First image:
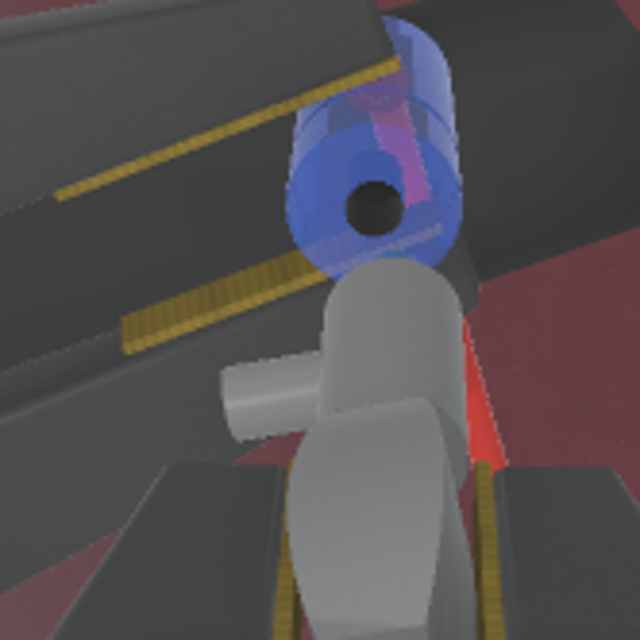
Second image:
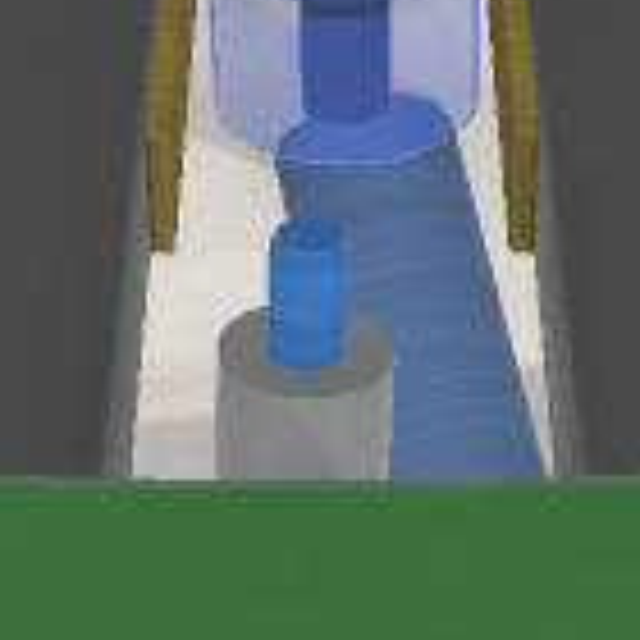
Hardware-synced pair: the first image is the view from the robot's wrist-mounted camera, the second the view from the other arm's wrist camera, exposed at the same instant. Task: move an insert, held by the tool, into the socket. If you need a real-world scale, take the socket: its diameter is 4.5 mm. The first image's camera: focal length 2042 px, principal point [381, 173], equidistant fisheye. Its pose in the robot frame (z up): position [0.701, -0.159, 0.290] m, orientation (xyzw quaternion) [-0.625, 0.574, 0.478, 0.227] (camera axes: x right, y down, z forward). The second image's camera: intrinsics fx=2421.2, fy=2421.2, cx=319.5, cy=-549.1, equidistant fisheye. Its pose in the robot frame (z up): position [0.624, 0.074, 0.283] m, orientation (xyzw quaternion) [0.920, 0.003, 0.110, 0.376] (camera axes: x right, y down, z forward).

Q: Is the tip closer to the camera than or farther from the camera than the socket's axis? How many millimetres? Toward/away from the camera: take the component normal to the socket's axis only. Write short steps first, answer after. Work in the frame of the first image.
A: The first image: tip at [394, 272], socket at [374, 209]
The second image: tip at [310, 233], socket at [346, 101]
Let g be the gap along the axis, d the offset away from the first image's camera, and s the offset to the right in the first image
s ≈ 1.5 mm
In the first image it looks 4.5 mm out along the axis: 0.36 g + 0.93 d - 0.01 s = 4.5
In the second image it looks 6.9 mm out along the axis: 0.87 g + 0.16 d - 0.47 s = 6.9
Solving: g = 8.5 mm, d = 1.6 mm
=> Farther, 1.6 mm
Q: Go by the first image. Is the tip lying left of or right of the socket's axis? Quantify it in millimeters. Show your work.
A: Tip at [394, 272], socket at [374, 209]
Gap along the axis ≈ 8.5 mm
Pushed straight in, it lands at [393, 229]
Its miss has a component of 19.5 px right
Scale that way ≈ 13.25 px/mm
Offset = 19.5 / 13.25 = 1.5 mm
=> Right, 1.5 mm
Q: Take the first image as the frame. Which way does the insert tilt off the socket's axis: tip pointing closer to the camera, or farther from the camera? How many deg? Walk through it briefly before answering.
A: If it were straight, the insert would be seen about 23° from end-on
It's seen about 26° from end-on
Its back end leans 26 - 23 = 3° farther from the camera, so its tip points closer to the camera
=> Closer, 3°
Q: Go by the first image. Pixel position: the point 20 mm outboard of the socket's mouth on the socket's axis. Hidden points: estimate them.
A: [372, 316]
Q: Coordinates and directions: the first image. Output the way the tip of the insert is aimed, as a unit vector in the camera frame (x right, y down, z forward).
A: [0.01, -0.40, 0.92]
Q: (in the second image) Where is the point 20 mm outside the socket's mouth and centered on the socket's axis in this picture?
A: [353, 417]
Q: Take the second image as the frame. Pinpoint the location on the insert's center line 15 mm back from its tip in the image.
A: [301, 462]
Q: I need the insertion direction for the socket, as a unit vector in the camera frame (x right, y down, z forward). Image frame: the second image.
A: [-0.02, -0.97, -0.25]
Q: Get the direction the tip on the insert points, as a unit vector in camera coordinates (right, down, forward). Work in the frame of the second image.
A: [0.03, -0.98, -0.22]
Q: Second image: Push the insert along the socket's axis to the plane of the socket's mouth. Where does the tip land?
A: [305, 94]
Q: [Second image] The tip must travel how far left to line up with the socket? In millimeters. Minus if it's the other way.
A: -2.0
